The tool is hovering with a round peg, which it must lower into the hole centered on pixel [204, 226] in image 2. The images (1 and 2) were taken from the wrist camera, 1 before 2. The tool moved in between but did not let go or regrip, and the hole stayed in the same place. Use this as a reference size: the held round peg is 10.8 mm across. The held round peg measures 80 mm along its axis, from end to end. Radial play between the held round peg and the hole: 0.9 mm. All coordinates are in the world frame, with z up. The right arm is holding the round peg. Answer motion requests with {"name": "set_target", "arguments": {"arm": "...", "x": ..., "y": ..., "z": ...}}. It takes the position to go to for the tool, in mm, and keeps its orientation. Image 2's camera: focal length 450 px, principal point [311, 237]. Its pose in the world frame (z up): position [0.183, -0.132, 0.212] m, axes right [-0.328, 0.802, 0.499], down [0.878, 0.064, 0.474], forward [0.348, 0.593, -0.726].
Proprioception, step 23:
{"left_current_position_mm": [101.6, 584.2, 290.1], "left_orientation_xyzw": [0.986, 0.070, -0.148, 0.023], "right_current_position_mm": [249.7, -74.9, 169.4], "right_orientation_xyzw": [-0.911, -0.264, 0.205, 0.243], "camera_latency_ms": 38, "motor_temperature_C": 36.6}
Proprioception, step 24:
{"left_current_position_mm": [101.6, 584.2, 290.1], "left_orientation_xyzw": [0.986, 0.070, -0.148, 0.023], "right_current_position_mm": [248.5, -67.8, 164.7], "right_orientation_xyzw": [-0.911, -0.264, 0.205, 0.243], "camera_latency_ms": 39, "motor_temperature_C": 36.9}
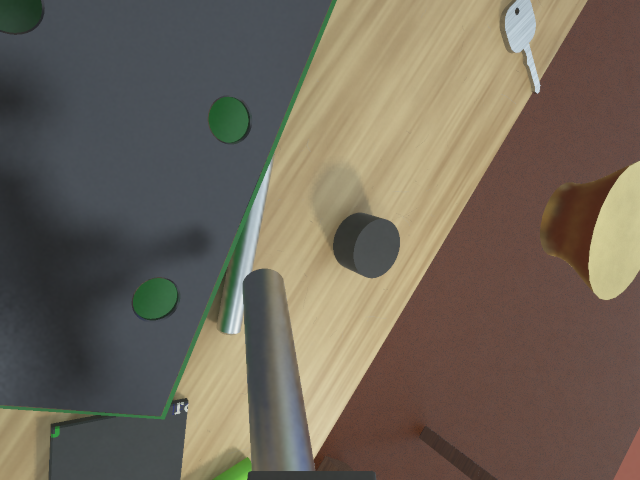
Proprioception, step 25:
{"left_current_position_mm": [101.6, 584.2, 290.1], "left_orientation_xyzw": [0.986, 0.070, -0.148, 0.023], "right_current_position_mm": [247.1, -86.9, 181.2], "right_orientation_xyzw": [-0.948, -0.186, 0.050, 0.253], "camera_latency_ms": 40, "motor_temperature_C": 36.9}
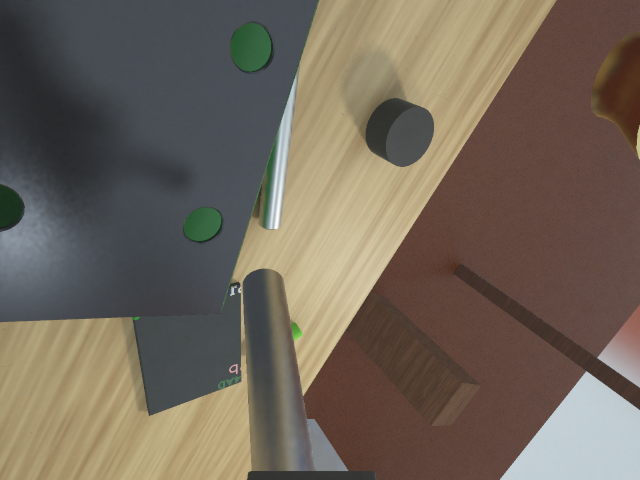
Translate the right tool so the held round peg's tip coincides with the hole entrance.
{"name": "set_target", "arguments": {"arm": "right", "x": 249.1, "y": -90.6, "z": 146.0}}

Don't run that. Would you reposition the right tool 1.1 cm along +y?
{"name": "set_target", "arguments": {"arm": "right", "x": 247.1, "y": -75.9, "z": 181.2}}

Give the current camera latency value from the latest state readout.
40 ms
